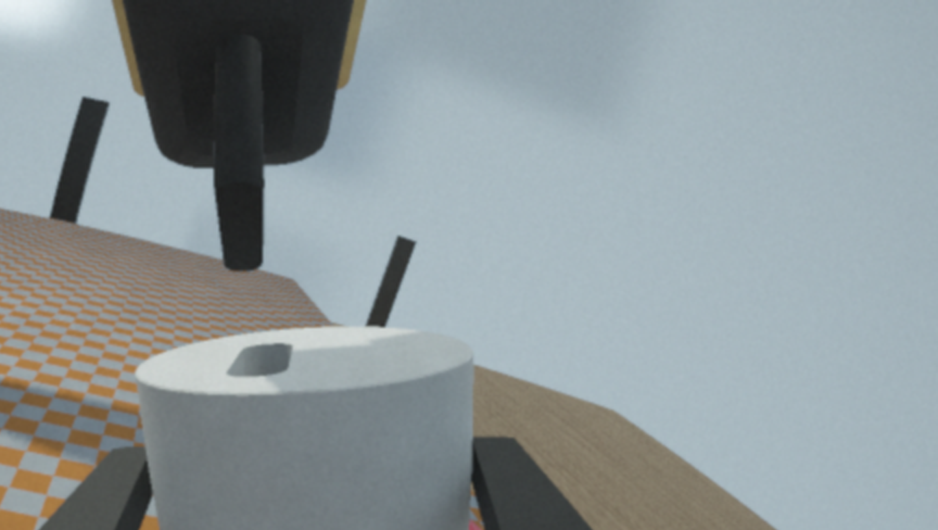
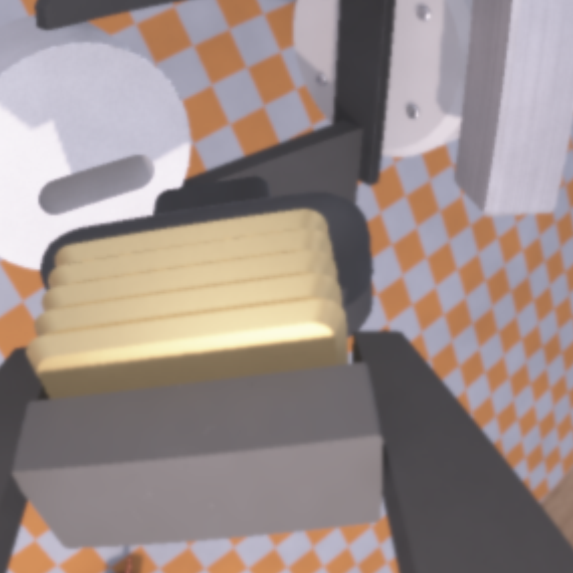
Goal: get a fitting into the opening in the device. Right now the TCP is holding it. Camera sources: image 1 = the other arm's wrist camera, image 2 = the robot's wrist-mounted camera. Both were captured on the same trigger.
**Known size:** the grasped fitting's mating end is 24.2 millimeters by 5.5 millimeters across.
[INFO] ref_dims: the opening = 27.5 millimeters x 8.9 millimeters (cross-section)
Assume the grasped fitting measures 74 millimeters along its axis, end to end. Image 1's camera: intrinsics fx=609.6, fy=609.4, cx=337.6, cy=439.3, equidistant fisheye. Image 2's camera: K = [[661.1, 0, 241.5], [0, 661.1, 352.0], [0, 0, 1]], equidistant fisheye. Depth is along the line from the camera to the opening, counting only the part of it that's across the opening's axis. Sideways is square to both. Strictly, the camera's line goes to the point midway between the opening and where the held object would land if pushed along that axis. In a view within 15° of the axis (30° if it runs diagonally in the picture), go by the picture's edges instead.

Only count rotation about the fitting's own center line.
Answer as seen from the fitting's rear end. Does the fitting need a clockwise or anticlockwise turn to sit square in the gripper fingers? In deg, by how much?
7° clockwise
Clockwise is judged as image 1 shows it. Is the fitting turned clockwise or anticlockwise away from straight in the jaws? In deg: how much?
7° clockwise
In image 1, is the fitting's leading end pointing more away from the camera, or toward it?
Toward
